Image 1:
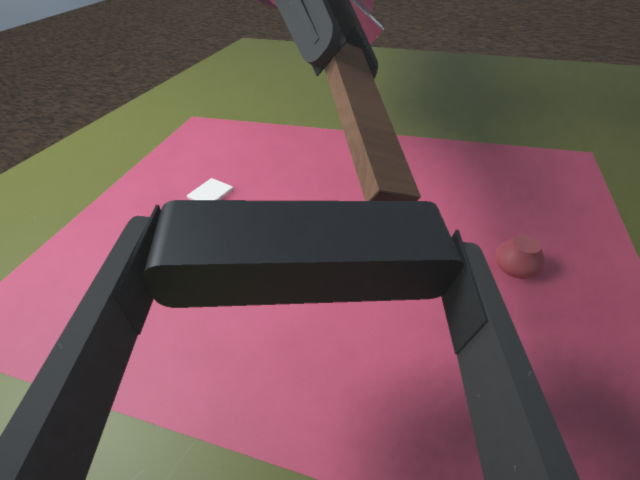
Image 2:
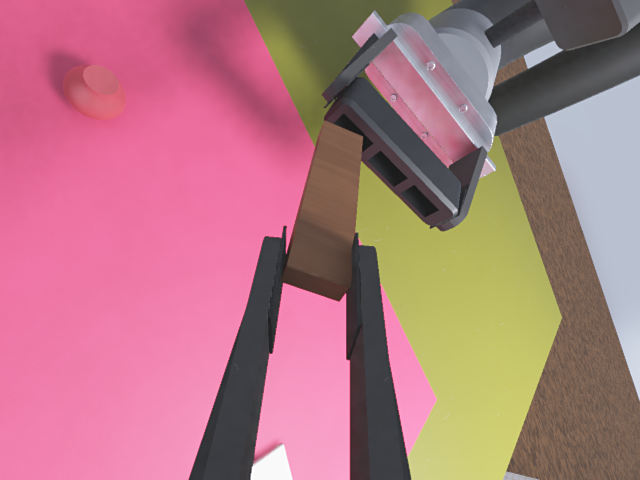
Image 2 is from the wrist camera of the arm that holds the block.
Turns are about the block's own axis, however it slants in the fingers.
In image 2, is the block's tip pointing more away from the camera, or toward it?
Away
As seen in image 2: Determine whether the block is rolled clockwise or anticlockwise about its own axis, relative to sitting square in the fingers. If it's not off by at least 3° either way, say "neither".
Clockwise
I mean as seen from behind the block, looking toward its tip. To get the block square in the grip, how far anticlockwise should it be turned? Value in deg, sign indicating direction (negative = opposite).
16
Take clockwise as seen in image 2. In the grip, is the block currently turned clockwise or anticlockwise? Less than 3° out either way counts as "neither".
Clockwise
